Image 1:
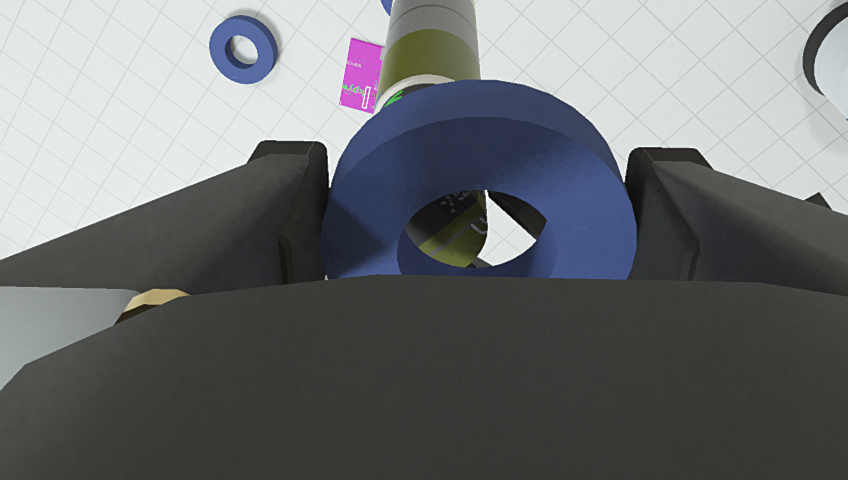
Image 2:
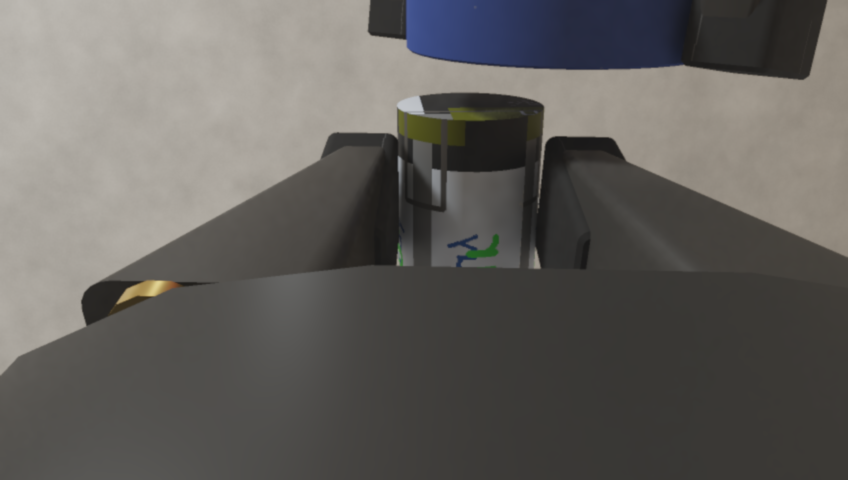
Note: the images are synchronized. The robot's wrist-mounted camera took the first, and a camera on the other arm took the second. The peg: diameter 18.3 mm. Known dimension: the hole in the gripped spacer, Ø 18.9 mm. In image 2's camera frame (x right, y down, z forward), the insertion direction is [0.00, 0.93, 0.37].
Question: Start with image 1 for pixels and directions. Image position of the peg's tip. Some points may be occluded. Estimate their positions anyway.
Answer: x=423, y=230
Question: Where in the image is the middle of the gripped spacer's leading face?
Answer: x=474, y=211
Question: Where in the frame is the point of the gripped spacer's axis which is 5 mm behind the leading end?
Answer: x=475, y=235
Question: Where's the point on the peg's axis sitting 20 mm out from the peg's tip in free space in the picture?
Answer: x=418, y=331
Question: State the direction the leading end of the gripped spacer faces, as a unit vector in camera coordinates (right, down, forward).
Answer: [0.03, -0.62, 0.78]
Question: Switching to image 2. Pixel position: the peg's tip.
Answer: x=470, y=105
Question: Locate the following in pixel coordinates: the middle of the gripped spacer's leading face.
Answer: x=555, y=49
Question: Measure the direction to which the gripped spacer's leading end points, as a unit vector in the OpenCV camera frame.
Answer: [0.00, 0.93, 0.37]
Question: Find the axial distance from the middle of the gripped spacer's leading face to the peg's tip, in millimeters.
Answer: 6.6 mm
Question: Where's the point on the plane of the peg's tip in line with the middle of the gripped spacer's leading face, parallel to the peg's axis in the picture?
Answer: x=552, y=102
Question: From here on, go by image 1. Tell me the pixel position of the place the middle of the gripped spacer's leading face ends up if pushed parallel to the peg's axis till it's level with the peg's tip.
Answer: x=473, y=182
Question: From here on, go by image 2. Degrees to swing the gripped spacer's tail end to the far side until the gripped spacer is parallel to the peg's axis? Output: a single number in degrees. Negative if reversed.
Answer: 0
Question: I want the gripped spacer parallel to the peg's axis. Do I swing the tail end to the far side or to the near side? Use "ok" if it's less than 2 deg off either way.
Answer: ok
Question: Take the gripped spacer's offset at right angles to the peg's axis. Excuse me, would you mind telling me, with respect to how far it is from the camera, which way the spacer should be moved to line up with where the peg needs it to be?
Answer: Nearer the camera
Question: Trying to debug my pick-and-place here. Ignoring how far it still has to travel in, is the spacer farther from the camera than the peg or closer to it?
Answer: Farther
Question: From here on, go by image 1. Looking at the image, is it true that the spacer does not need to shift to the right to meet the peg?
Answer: Yes
